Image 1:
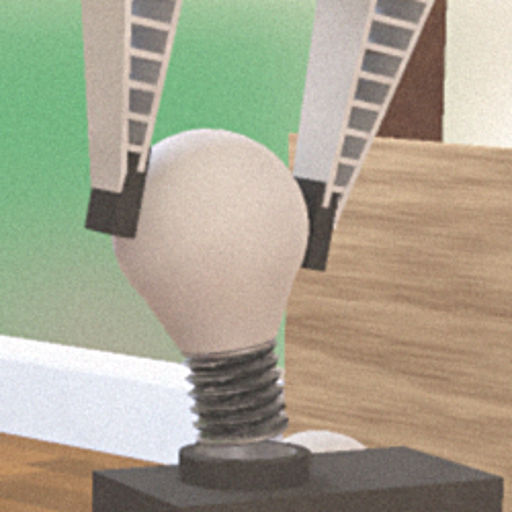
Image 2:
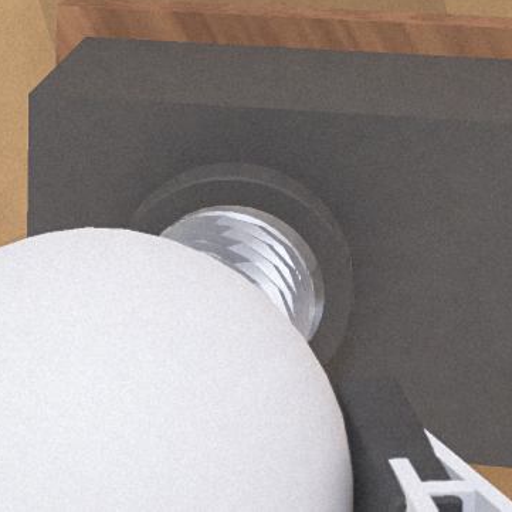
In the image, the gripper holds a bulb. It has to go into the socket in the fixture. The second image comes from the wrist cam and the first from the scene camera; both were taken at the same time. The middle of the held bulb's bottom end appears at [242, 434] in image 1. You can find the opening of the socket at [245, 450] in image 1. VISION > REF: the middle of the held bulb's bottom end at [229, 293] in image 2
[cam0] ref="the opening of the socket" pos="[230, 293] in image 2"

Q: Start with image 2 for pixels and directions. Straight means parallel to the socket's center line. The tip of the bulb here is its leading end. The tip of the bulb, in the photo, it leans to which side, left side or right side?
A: right
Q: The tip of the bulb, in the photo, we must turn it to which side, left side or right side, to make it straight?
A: left
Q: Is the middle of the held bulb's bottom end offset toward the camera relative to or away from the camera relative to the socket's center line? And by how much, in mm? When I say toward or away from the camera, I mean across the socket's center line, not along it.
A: 2 mm toward
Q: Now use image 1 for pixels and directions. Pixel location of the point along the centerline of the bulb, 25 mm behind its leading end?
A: [228, 344]
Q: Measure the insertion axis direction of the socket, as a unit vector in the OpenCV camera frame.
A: [-0.04, 0.99, 0.14]
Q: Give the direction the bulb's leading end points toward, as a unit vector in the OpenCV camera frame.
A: [0.11, 0.97, 0.23]
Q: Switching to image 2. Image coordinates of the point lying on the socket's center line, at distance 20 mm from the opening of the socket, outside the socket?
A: [222, 349]
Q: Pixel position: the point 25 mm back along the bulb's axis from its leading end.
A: [181, 360]
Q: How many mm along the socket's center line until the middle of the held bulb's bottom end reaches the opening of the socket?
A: 4 mm
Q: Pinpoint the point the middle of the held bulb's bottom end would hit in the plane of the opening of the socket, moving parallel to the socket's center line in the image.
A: [230, 283]
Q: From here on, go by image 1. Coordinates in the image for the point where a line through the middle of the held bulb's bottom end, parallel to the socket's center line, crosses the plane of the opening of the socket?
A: [242, 449]
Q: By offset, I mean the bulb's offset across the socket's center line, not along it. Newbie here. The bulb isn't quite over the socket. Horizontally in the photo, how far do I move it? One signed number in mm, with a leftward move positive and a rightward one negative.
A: -1 mm
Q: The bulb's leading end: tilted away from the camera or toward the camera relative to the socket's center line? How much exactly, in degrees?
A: 4.1 degrees away
